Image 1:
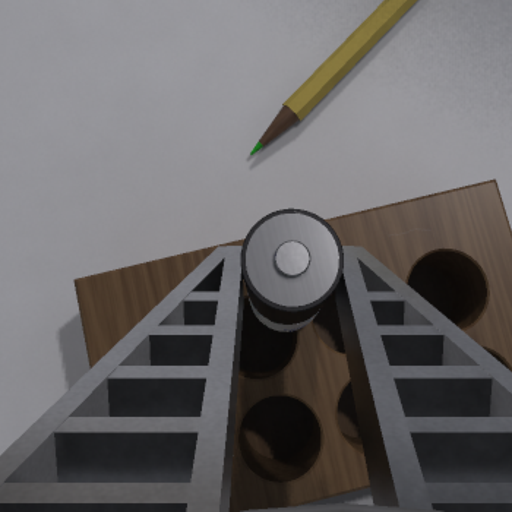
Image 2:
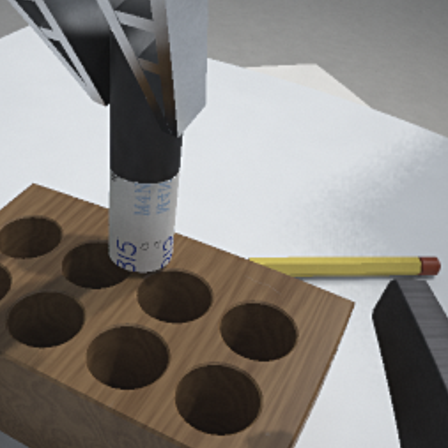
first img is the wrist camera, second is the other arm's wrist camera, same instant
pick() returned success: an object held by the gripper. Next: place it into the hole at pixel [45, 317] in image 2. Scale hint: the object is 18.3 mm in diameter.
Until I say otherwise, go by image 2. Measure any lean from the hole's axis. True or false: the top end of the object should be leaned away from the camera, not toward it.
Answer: False

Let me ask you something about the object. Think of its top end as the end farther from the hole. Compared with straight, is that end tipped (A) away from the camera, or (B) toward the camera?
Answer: A

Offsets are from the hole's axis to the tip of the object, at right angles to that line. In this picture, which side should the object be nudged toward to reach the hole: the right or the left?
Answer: It should be nudged toward the left.

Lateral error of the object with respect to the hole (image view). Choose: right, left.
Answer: Right

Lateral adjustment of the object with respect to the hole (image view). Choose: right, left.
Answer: Left

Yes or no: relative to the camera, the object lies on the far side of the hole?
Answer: Yes

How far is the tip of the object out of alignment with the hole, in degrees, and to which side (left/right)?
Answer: 2 degrees, left
